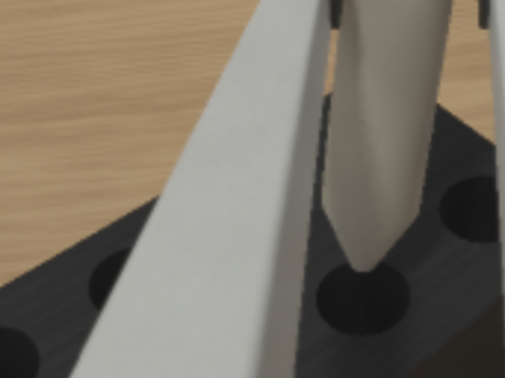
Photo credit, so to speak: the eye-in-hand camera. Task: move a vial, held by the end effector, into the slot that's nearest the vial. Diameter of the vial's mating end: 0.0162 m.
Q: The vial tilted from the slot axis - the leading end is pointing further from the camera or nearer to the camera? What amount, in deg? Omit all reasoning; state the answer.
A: Nearer, 8°

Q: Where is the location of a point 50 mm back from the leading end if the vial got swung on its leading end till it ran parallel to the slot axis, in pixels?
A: (340, 51)

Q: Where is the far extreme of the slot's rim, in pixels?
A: (359, 260)

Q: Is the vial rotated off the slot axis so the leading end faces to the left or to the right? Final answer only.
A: Left

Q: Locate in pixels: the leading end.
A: (362, 264)

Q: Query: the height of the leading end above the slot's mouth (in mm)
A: 6 mm

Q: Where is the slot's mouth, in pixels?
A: (363, 296)

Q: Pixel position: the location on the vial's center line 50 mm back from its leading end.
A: (394, 21)

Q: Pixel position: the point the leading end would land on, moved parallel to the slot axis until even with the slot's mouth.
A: (364, 284)

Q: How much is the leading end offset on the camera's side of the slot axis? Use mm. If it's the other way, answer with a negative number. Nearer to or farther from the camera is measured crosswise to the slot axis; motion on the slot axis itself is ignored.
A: -3
